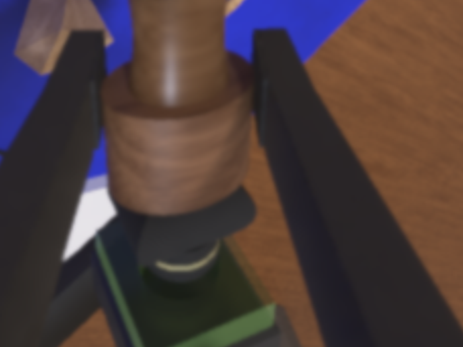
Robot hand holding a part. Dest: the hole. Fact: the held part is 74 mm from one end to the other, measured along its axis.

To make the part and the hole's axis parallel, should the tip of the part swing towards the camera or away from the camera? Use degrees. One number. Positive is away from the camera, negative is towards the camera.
0.1
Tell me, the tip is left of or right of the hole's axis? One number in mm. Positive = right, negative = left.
0.1
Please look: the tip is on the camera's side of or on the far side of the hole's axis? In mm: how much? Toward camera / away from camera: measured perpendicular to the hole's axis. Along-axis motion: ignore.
camera's side, 0.2 mm
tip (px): (180, 250)
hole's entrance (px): (179, 263)
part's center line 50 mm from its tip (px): (179, 75)
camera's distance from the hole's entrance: 16.7 cm
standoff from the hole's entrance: 4.7 mm
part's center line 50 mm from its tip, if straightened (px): (179, 75)
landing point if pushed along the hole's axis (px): (180, 264)
